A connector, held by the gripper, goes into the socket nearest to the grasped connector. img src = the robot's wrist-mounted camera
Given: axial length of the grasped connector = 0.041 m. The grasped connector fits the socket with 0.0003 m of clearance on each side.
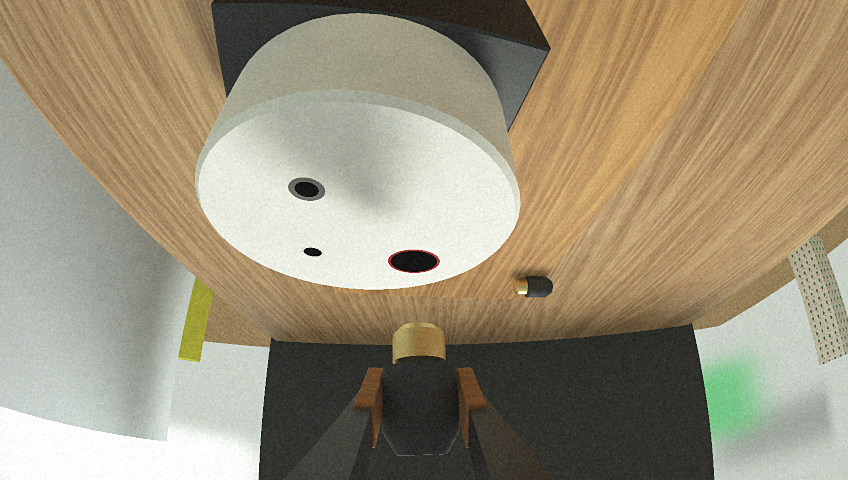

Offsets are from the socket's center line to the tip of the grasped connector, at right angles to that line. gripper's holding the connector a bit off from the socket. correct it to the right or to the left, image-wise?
to the left
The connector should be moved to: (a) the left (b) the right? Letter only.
a
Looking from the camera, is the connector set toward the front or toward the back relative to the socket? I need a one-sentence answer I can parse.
It is set toward the front.
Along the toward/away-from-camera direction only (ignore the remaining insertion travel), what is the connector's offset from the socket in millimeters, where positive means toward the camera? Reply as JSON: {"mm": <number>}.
{"mm": 7.2}
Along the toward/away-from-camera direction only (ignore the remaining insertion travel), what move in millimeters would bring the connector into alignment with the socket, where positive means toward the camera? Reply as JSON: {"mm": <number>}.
{"mm": -7.2}
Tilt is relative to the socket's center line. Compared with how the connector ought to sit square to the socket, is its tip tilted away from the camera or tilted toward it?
Away from the camera
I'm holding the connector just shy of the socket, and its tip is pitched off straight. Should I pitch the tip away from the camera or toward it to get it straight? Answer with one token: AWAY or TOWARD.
TOWARD
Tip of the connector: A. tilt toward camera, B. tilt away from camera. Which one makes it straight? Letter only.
A
